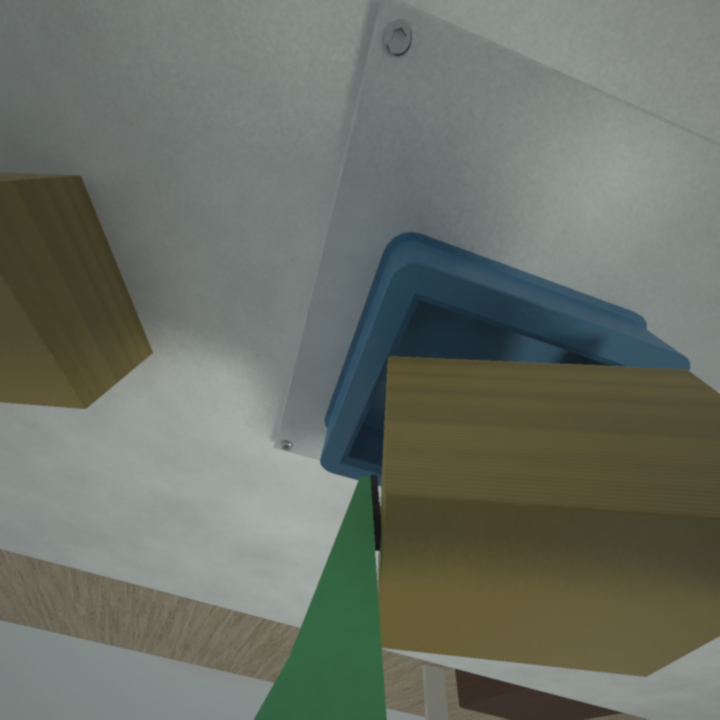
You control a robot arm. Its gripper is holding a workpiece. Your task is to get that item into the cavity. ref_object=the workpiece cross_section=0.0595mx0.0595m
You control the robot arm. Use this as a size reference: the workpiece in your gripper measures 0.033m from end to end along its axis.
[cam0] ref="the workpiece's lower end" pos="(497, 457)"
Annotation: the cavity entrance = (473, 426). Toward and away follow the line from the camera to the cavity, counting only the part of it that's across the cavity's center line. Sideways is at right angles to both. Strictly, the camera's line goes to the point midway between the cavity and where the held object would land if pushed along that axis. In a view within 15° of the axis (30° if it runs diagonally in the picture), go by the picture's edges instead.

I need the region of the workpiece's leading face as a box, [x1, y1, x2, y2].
[379, 355, 685, 528]
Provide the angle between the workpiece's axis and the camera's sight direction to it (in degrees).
52°
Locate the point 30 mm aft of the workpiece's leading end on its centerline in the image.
(543, 591)
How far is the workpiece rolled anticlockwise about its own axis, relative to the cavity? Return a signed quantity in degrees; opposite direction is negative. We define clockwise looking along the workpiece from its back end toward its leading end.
18
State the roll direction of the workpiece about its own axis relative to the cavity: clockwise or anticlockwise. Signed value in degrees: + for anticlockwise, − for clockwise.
18
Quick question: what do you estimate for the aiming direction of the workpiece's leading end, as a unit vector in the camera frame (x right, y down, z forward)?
[0.08, -0.55, 0.83]
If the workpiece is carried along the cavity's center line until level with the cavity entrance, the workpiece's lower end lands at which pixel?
(485, 421)
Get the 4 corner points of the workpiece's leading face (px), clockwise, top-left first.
(388, 355), (685, 368), (574, 528), (379, 512)
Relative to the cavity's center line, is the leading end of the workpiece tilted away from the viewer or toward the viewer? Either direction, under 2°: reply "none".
none
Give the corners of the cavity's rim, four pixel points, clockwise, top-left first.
(419, 303), (644, 379), (508, 506), (346, 461)
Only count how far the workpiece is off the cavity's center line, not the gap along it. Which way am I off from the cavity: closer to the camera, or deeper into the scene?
Closer to the camera.
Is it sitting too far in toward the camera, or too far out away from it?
Too far in toward the camera
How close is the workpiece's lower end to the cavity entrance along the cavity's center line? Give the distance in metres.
0.0132 m
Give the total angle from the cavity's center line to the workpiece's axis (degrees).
0°
